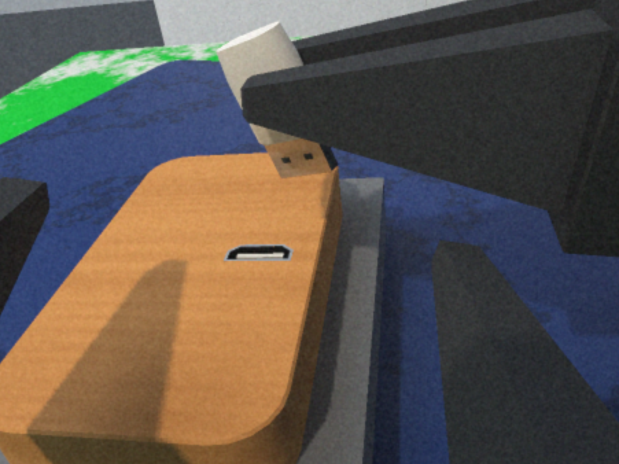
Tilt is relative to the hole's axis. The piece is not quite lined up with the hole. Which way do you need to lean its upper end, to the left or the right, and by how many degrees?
To the right, 17.3°
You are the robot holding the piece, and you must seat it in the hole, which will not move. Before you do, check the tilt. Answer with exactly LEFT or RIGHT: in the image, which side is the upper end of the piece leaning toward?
LEFT
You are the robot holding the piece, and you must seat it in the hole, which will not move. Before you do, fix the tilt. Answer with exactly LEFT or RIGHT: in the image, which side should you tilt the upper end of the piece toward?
RIGHT
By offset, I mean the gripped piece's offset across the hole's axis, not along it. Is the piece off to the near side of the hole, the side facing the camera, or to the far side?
near
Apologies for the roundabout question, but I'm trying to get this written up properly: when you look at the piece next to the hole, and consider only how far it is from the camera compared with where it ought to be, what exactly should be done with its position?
Move it farther from the camera
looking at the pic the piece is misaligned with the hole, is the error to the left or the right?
to the right
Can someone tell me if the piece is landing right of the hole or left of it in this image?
It's landing right of it.
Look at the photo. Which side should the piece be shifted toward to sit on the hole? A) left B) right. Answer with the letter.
A
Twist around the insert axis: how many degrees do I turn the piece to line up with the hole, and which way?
25.0°, counterclockwise
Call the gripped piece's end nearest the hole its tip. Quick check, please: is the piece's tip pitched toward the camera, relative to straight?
Yes
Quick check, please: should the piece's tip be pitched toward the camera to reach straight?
No
